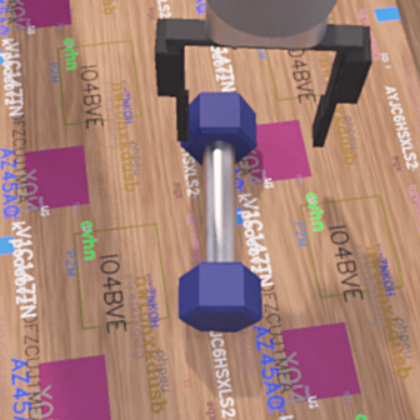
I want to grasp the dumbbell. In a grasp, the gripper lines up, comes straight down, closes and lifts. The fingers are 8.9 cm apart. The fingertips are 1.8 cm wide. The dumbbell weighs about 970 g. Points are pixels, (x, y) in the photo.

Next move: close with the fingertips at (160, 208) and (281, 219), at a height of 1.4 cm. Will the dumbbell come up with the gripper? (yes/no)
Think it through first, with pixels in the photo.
Way in: clear.
The fingers overlap it by 2.3 cm from their tips.
Width at the pads: 2.5 cm
Once gripped, the pads press on it about 5° from head-on.
Weight: about 970 g
Center of mass: (219, 209), 0.3 cm horizontally from the middle of where it's gripped
The pads can hold that.
Answer: yes
